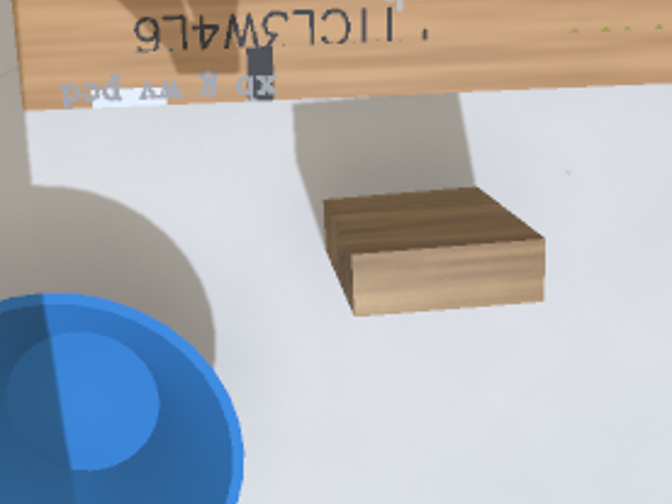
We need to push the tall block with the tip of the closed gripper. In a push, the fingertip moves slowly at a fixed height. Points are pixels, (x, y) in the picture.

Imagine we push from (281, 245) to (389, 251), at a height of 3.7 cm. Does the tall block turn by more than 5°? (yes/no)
no
